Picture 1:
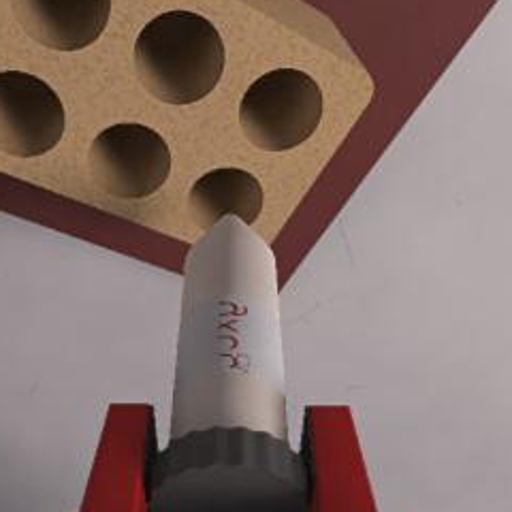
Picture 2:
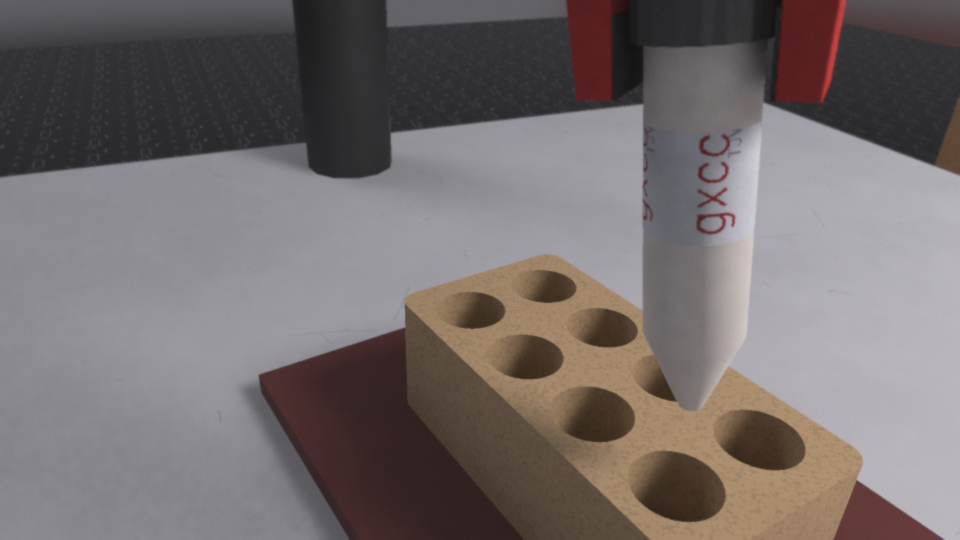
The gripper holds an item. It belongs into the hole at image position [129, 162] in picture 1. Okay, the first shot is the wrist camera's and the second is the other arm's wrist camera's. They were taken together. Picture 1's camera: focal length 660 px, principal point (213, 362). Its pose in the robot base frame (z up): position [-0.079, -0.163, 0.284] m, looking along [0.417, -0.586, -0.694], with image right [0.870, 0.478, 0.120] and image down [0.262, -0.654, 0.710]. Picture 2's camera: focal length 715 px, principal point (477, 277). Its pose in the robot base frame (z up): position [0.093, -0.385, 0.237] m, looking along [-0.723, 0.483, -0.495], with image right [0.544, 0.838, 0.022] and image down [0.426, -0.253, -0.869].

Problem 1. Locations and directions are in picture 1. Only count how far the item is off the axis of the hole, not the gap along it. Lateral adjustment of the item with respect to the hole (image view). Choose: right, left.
Left
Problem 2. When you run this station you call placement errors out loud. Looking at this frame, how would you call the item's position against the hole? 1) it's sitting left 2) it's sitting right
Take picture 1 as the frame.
2
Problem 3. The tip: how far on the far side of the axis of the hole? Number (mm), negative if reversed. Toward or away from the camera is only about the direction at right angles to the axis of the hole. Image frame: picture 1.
12.9
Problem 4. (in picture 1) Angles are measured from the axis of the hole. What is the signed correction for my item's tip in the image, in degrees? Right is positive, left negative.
-8°
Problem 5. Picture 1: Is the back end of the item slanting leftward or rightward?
It slants leftward.
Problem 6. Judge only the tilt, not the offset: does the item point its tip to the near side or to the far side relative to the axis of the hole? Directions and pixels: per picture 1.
far side
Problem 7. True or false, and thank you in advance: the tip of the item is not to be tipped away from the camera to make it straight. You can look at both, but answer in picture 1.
True
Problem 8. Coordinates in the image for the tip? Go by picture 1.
(230, 223)
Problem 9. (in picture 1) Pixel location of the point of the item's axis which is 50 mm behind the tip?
(229, 330)
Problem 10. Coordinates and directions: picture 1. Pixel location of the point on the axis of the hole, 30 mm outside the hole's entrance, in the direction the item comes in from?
(133, 214)
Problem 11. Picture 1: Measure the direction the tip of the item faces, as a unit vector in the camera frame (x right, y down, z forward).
[0.02, -0.70, 0.72]
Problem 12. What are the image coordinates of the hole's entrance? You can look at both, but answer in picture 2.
(592, 412)
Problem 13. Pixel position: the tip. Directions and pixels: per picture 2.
(690, 404)
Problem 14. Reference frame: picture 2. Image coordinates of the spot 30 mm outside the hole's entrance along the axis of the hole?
(602, 333)
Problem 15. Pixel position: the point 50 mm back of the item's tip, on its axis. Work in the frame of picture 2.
(697, 232)
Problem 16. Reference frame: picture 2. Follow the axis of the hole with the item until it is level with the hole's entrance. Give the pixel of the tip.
(677, 466)
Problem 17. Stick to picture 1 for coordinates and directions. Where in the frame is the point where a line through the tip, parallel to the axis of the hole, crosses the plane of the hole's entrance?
(221, 184)
